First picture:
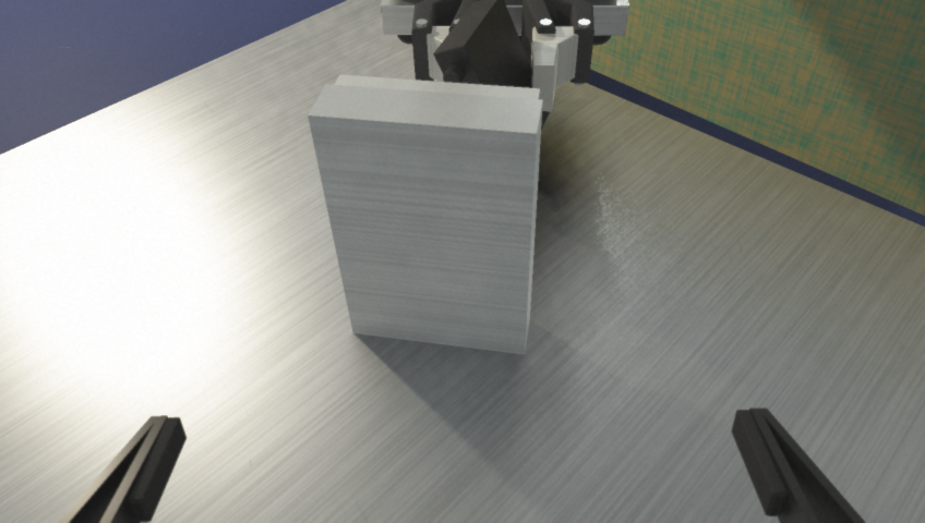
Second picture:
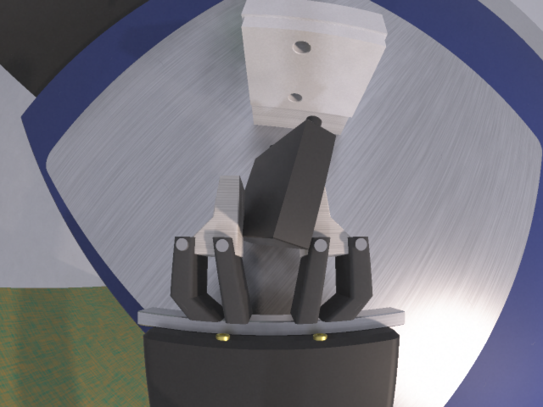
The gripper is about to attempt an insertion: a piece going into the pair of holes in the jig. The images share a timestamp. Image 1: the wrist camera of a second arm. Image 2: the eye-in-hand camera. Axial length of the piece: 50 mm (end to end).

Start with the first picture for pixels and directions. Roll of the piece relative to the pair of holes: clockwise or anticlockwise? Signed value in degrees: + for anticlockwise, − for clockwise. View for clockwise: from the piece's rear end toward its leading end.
-24

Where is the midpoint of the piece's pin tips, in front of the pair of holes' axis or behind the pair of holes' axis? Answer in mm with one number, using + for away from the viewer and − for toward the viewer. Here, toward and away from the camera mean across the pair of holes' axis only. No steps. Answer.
+7.3

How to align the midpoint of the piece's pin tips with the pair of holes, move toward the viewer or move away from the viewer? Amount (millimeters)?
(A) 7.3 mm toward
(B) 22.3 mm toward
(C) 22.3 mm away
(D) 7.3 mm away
A

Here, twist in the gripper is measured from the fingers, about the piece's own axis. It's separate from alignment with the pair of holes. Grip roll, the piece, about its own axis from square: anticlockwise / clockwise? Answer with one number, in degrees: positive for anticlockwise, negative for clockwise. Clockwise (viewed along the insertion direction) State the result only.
-24

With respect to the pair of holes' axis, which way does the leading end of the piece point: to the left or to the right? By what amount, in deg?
left, 9°

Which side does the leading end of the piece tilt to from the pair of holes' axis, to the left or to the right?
left

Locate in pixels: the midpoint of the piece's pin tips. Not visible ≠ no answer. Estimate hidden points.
(472, 125)

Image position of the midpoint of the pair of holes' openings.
(456, 160)

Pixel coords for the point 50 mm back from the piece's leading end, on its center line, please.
(512, 59)

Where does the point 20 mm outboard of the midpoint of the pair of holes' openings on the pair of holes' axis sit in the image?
(467, 124)

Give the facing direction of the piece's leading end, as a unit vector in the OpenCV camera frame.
[-0.34, 0.66, -0.67]

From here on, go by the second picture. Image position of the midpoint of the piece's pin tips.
(292, 135)

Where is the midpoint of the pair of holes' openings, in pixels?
(298, 75)

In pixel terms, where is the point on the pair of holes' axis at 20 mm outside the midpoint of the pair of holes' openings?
(295, 107)

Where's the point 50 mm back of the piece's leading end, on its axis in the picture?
(260, 241)

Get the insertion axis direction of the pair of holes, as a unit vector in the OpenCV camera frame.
[0.12, -0.96, 0.25]

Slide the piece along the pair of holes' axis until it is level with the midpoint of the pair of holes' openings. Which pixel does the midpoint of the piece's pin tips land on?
(297, 85)

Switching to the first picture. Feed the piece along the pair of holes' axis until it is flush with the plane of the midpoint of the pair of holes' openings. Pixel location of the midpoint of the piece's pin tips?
(456, 178)
